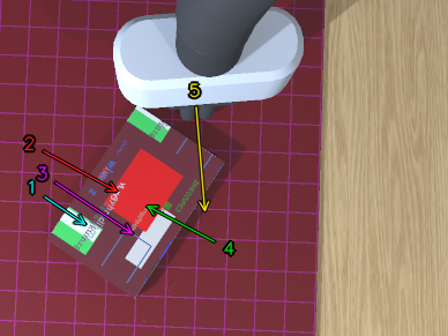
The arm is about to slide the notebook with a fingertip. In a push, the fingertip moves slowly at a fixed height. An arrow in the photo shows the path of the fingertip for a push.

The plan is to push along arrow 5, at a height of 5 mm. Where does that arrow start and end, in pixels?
From (196, 106) to (204, 210)

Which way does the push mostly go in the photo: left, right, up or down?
down

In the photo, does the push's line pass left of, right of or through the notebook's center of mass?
Right of it

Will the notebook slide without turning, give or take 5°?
No.
